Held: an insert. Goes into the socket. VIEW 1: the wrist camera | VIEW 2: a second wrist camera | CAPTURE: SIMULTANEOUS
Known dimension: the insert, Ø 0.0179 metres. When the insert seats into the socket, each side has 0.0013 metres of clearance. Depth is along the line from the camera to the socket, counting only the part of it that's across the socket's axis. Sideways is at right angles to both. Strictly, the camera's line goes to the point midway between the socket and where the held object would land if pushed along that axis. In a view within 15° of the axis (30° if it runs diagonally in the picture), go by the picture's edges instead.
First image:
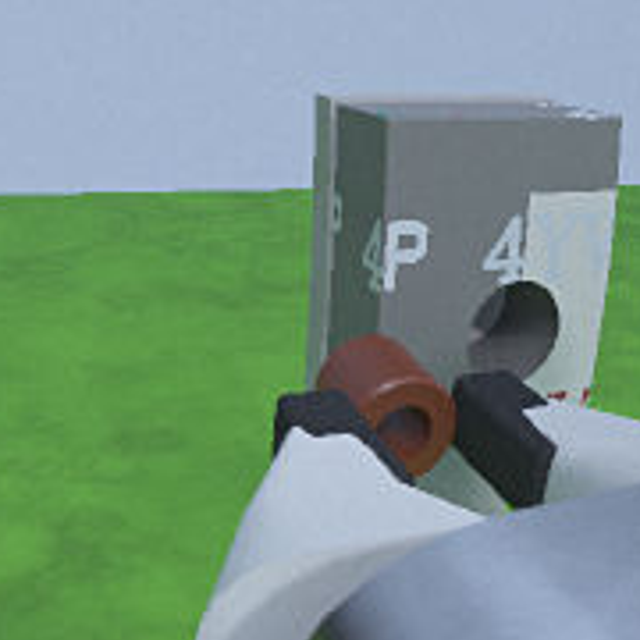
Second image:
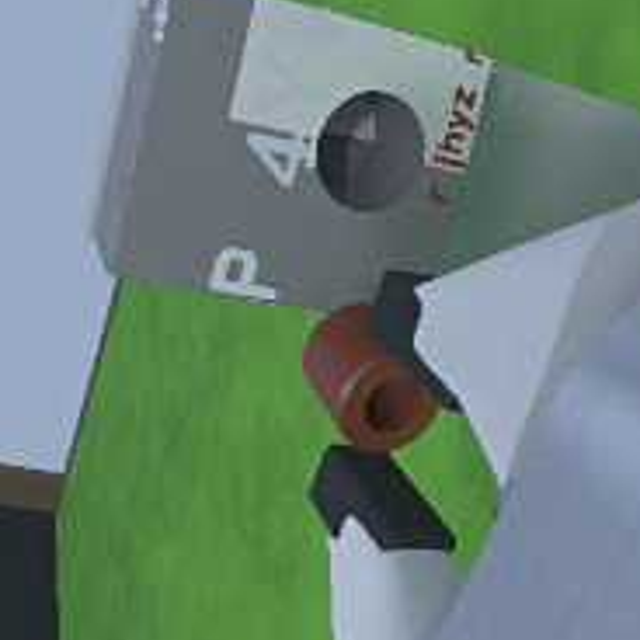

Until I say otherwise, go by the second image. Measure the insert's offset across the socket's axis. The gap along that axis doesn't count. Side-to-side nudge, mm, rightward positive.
2.7 mm
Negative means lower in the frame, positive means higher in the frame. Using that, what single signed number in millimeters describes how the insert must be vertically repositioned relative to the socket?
+32.7 mm
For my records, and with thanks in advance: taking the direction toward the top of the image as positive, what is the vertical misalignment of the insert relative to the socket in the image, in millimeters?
-32.7 mm
